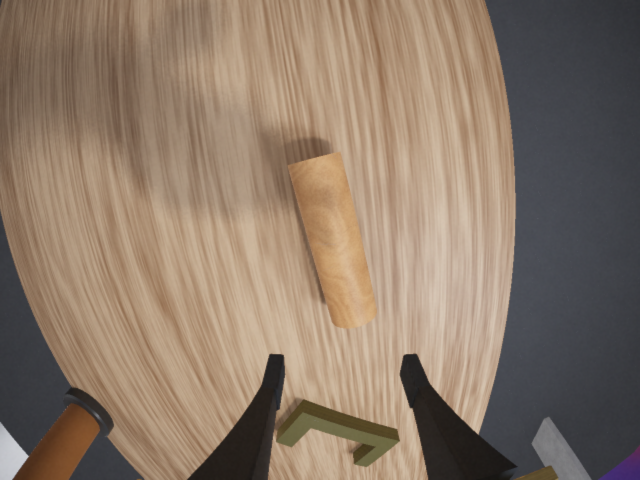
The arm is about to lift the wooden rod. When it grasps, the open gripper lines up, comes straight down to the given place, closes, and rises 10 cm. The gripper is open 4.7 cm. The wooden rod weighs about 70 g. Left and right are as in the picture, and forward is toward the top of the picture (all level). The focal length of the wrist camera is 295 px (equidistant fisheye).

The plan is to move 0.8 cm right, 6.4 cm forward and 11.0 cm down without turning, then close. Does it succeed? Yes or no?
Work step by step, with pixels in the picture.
Open fingertips: (312, 178) and (380, 181)
Their height above the table: 1.0 cm
Way in: a finger hits the wooden rod at (309, 173).
Answer: No
